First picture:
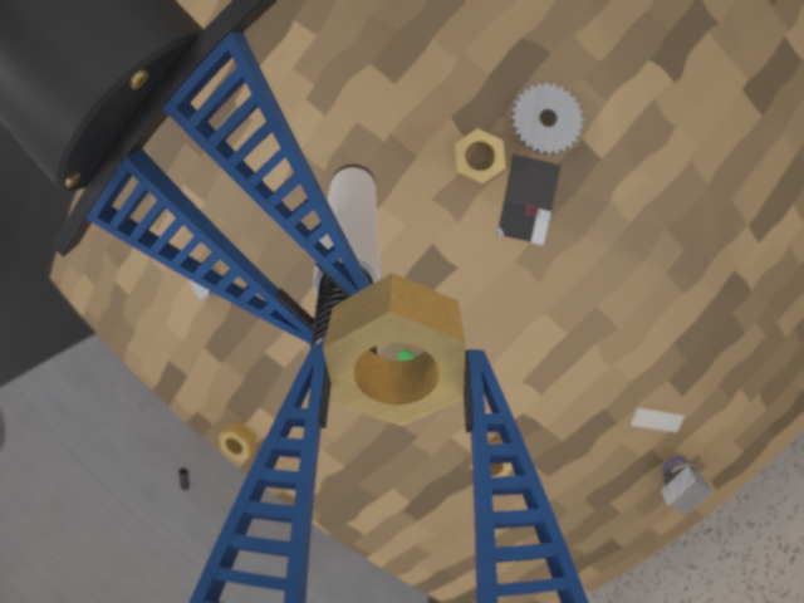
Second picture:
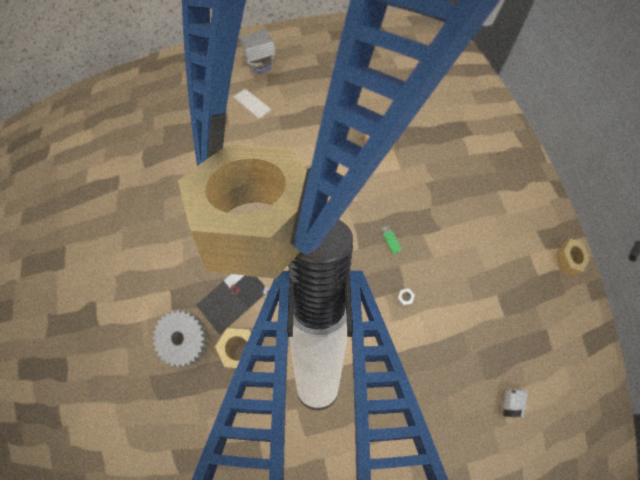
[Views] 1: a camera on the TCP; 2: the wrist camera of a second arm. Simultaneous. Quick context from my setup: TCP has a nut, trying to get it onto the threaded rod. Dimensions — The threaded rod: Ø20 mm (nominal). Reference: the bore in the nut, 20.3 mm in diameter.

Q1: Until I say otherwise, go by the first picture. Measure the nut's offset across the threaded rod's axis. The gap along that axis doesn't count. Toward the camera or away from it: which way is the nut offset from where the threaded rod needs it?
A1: Toward

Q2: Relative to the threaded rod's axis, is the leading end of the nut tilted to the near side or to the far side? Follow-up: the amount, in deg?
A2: Far side, 3°

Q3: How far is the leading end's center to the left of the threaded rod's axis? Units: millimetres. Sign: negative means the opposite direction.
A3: -15.3

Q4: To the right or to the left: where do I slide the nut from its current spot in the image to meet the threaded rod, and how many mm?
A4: To the left, 15.3 mm

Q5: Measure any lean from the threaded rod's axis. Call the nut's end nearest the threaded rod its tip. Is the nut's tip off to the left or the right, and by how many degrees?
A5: The right, 5°
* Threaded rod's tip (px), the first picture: [343, 358]
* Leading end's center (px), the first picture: [397, 332]
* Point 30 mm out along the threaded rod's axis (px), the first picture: [340, 446]
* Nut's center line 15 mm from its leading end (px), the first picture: [396, 370]
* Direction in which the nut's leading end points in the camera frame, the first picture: [0.01, -0.55, 0.83]
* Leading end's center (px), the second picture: [252, 228]
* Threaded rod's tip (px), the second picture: [319, 236]
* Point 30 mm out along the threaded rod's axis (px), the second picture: [320, 142]
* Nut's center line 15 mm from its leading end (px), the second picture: [246, 189]
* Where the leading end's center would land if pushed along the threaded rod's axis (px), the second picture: [253, 233]
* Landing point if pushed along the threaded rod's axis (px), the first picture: [397, 327]

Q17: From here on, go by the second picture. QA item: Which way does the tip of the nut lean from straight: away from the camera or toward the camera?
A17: The tip leans 6° away from the camera.

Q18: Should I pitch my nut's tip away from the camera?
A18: No.

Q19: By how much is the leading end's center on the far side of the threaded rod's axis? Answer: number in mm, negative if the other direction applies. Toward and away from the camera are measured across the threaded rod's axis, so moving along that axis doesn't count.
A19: 3.5

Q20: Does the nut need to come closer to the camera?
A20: Yes.

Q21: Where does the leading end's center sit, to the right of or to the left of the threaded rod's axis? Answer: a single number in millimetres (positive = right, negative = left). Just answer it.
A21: -18.8

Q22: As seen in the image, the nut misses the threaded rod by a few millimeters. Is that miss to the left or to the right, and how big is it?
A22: To the left, 18.8 mm
